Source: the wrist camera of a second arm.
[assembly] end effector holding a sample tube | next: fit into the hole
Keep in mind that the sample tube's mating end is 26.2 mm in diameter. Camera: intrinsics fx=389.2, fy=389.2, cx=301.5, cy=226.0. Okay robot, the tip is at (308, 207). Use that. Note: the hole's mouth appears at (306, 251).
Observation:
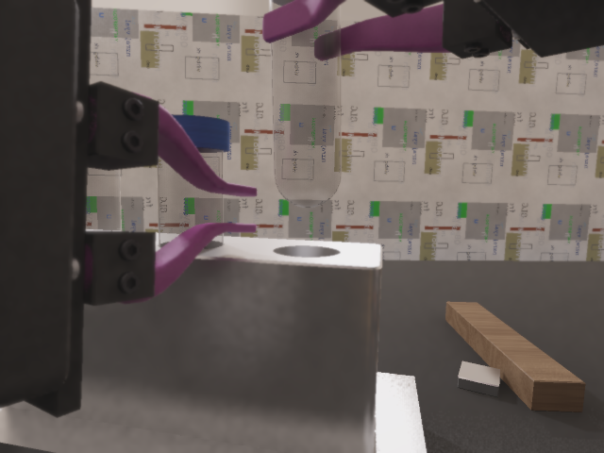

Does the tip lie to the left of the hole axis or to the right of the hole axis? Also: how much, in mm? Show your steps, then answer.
Tip at (308, 207), hole at (306, 251)
Gap along the axis ≈ 17.4 mm
Pushed straight in, it lands at (307, 251)
Its miss has a component of 0.4 px to the right
Scale that way ≈ 2.53 px/mm
Offset = 0.4 / 2.53 = 0.2 mm
Answer: right, 0.2 mm
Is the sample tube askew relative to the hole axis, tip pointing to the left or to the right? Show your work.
Tip at (308, 207)
50 mm back along its center line: (306, 74)
If it were straight, that would be at (311, 74)
The difference has a component of 5.1 px to the left
At about 2.66 px/mm, that's 5.1 / 2.66 = 1.9 mm
Its back end leans asin(1.9 / 50) = 2° that way, so its tip points to the right
Answer: right
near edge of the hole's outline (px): (306, 257)
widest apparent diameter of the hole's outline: 68 px
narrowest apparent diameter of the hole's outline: 12 px
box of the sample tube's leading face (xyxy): [301, 206, 314, 207]
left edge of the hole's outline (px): (273, 250)
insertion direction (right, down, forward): [-0.02, 0.99, 0.11]
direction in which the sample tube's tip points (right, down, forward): [0.02, 0.99, 0.11]
